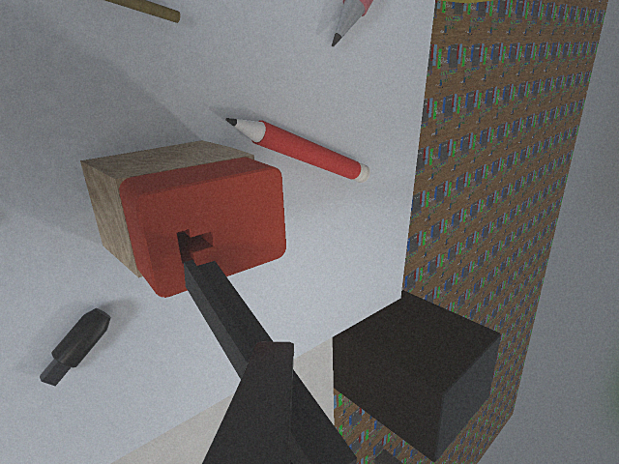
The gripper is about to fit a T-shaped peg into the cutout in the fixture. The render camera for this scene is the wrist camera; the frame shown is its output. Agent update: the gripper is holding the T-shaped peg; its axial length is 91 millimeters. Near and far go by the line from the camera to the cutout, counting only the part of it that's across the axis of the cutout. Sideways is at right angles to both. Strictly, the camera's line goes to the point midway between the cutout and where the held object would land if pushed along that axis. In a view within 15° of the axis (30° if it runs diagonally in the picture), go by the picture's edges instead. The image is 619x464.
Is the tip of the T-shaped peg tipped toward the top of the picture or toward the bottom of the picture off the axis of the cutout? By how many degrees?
Up, 9°

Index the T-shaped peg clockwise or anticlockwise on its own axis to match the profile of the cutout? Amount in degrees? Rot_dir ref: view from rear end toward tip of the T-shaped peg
Anticlockwise, 1°

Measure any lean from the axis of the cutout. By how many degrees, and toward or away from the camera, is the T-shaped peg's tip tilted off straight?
11 degrees, toward the camera.

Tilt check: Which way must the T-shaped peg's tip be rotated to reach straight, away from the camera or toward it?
The tip must be rotated 11° away from the camera.

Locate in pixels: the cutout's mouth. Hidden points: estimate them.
[196, 244]

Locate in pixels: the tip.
[199, 268]

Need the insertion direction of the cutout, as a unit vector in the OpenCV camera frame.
[-0.60, -0.31, 0.74]

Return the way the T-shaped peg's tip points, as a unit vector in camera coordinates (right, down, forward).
[-0.57, -0.52, 0.63]

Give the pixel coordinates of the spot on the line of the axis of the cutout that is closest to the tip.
[204, 250]

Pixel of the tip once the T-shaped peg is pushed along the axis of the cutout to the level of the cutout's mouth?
[191, 261]
